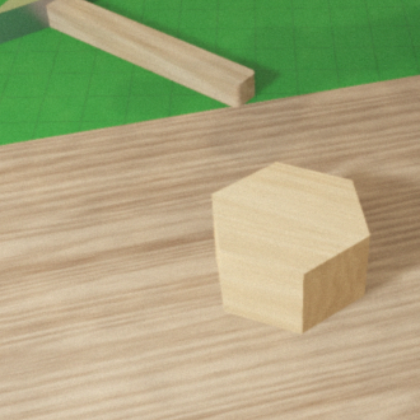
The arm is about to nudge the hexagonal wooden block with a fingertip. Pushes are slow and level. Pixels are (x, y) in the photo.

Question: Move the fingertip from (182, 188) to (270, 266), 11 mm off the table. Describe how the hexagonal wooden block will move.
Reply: It slides, and turns counterclockwise by about 30° (seen from above).
